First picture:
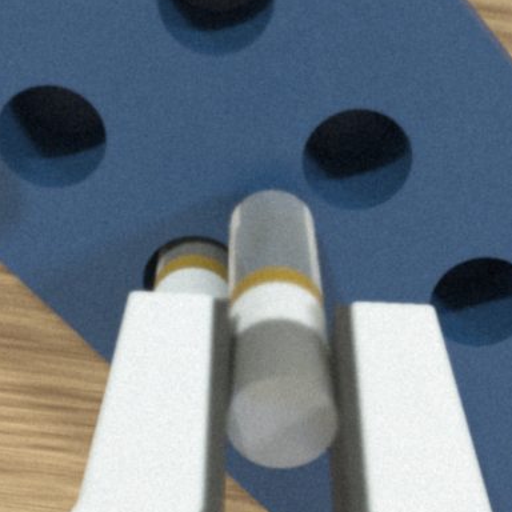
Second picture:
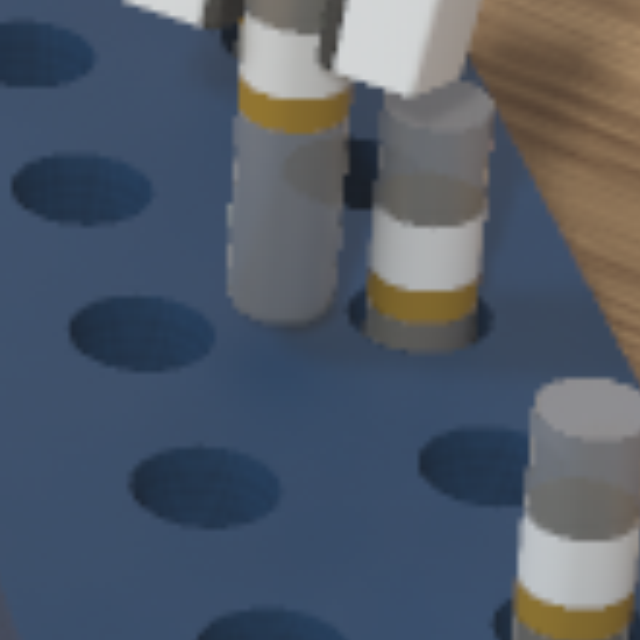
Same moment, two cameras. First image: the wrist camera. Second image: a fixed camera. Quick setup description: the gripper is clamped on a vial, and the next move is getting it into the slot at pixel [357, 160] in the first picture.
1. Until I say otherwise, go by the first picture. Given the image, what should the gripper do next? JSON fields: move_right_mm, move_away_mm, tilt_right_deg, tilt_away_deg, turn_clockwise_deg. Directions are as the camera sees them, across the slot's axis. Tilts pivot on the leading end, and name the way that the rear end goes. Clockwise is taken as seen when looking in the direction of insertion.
{"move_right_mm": 10.7, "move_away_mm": -4.9, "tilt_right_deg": 0, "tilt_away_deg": 0, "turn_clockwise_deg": 0}
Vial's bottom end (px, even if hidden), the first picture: (271, 224)
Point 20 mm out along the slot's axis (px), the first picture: (374, 240)
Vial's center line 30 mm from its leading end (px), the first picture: (278, 369)
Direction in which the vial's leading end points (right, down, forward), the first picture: [0.01, -0.45, 0.89]
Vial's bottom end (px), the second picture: (279, 298)
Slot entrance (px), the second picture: (141, 333)
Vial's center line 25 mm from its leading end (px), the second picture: (298, 45)
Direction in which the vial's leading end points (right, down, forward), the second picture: [-0.05, 0.86, 0.51]
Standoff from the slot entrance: 4 mm
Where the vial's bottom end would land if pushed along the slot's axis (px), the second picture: (277, 333)
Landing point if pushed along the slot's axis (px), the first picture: (270, 210)
